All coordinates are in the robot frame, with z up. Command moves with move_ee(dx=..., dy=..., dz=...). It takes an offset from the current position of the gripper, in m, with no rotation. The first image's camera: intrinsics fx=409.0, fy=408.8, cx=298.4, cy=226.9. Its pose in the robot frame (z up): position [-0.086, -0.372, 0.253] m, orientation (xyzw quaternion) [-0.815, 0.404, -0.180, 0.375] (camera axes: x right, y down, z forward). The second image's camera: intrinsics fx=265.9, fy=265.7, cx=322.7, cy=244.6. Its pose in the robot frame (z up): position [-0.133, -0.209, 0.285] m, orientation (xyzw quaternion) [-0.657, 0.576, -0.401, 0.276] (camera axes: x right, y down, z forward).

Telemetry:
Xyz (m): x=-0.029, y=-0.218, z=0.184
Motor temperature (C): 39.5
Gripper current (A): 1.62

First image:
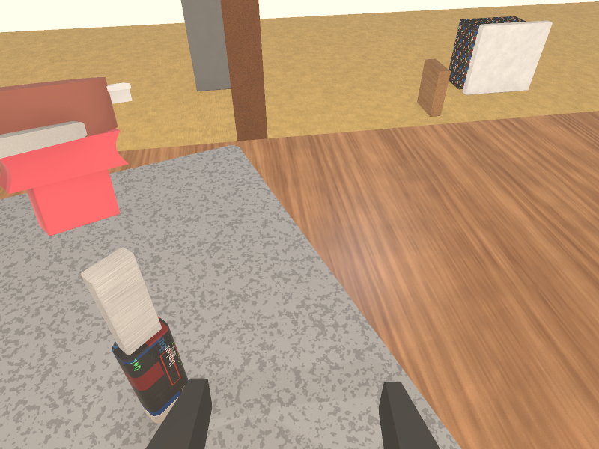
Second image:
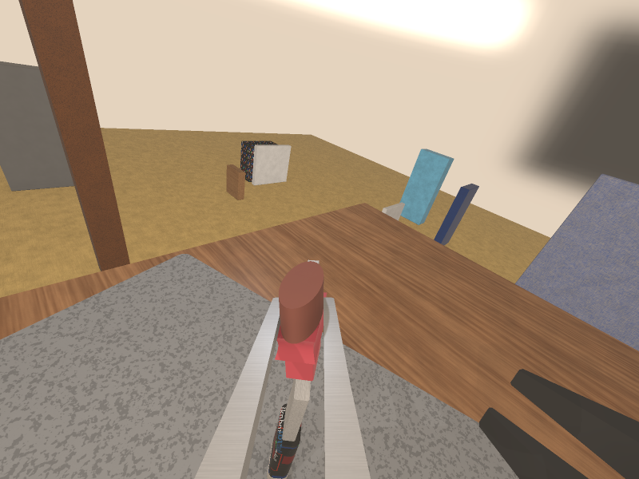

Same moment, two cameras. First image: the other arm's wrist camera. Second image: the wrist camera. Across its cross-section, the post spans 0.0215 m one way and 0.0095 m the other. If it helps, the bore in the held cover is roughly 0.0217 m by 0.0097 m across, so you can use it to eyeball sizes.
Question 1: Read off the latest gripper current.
1.62 A
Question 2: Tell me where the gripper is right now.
x=-0.029, y=-0.218, z=0.184
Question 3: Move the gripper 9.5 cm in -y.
move_ee(dx=0.000, dy=-0.095, dz=0.000)
